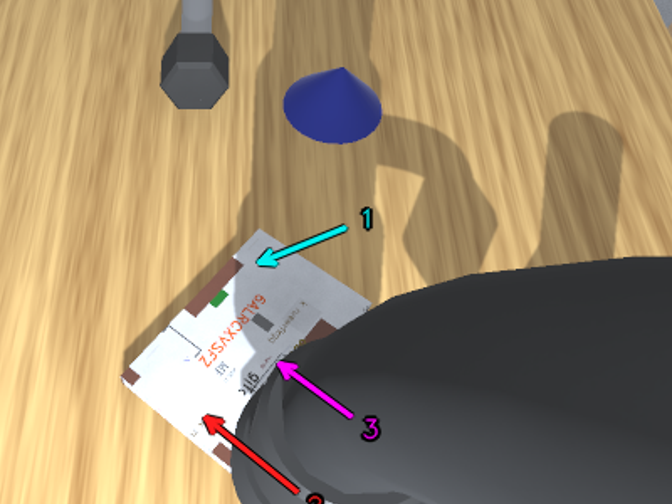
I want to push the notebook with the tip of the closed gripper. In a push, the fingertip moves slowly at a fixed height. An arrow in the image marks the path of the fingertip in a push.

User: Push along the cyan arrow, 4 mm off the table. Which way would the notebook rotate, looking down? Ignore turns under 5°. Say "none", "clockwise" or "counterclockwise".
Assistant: counterclockwise
